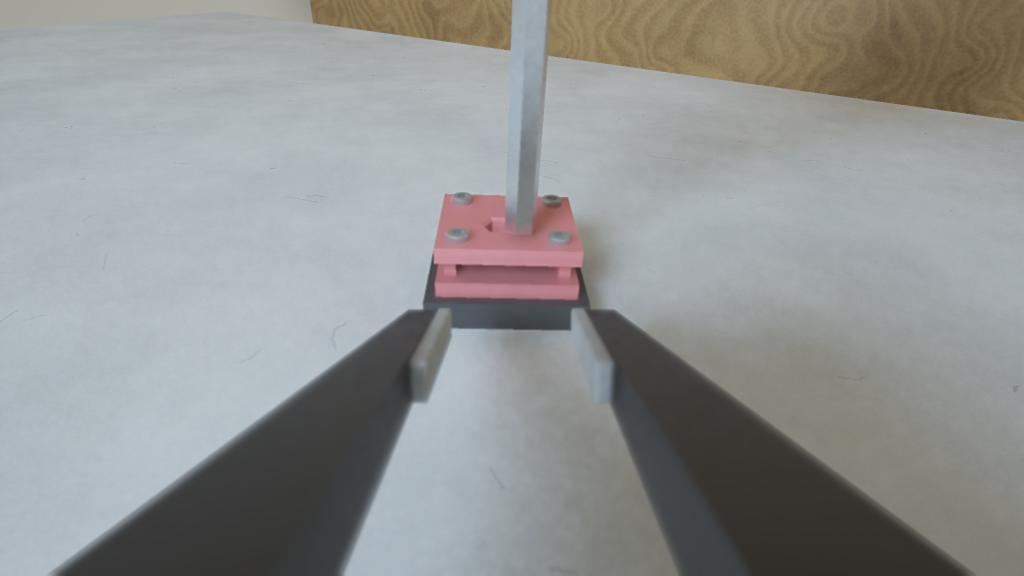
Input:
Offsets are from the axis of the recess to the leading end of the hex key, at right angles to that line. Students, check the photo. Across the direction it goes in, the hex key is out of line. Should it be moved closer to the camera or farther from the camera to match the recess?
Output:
Farther

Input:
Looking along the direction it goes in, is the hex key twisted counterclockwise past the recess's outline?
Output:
Yes.

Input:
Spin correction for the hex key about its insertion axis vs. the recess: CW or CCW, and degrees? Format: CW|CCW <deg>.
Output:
CW 12

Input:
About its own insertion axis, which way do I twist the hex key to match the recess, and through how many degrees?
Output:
Clockwise, through 12 degrees.

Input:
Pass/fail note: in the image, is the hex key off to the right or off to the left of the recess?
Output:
Off to the right

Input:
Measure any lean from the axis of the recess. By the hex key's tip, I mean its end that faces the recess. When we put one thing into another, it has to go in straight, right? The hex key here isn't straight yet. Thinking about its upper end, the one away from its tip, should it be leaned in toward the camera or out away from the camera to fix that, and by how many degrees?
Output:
Out away from the camera, 3 degrees.

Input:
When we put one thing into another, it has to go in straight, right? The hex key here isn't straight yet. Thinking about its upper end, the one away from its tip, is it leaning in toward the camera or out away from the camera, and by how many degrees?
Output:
In toward the camera, 3 degrees.
